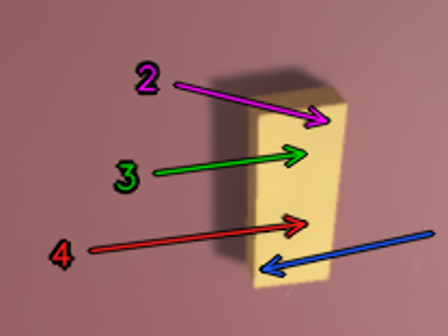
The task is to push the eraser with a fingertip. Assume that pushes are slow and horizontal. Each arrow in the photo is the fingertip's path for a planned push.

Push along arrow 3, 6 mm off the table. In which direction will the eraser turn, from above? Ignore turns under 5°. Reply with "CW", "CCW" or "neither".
CW
